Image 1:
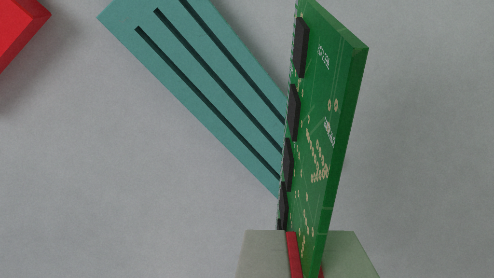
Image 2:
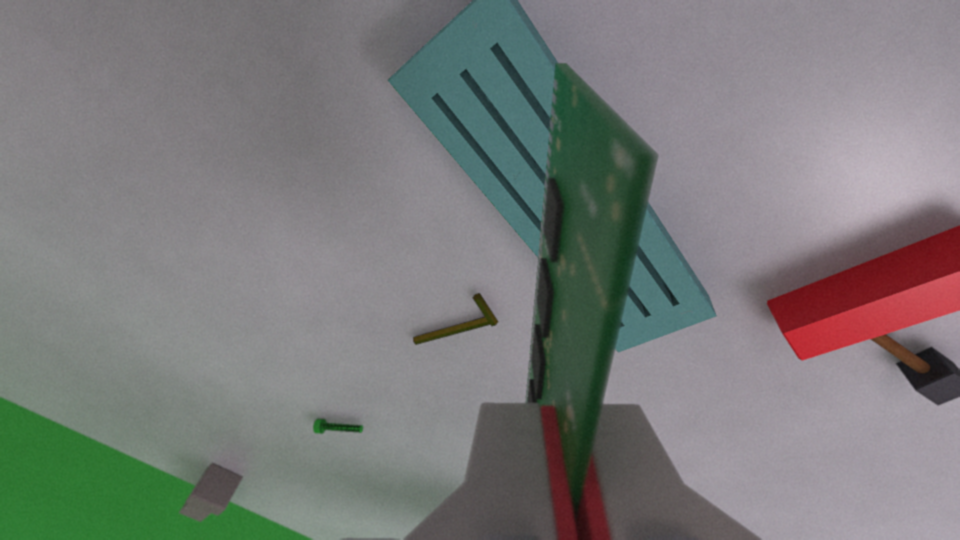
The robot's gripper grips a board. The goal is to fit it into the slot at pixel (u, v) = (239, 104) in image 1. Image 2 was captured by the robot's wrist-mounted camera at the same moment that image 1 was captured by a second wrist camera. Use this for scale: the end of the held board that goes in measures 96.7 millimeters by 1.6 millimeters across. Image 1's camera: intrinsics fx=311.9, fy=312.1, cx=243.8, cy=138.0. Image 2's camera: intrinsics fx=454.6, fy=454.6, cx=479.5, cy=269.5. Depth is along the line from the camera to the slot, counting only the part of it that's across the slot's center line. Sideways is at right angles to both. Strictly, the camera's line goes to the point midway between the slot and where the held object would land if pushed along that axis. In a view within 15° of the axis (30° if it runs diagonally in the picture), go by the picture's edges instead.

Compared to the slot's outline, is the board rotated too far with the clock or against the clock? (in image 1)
with

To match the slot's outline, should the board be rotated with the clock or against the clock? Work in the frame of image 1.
against

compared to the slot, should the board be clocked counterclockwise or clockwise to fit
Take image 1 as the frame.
counterclockwise

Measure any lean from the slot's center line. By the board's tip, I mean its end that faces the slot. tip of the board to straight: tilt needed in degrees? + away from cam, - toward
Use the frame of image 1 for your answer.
+3°

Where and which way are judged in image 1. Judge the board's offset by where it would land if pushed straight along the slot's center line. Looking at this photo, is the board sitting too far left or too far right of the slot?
It's sitting too far right.

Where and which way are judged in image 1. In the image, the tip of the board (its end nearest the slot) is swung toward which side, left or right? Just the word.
right

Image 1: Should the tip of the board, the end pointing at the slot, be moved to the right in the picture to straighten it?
No

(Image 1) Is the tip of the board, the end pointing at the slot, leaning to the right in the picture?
Yes

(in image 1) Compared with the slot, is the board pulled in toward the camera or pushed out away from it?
Pushed out
